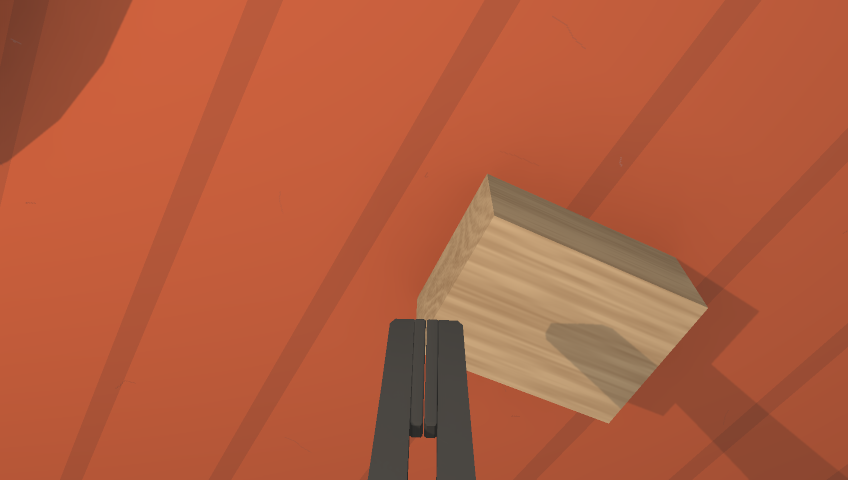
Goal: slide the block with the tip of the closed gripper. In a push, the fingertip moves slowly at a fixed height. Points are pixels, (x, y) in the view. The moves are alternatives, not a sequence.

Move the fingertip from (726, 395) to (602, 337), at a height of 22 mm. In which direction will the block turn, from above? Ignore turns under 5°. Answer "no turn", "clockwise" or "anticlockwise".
no turn

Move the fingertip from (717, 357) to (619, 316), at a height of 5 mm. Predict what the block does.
It slides along with almost no turn.

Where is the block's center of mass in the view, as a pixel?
(549, 302)

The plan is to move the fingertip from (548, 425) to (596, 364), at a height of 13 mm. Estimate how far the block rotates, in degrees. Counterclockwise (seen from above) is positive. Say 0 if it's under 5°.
15

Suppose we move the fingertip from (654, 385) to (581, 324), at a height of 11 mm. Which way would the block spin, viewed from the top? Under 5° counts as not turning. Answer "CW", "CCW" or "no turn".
no turn

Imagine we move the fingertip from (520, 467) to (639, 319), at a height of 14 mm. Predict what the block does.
It slides, and turns counterclockwise by about 35° (seen from above).
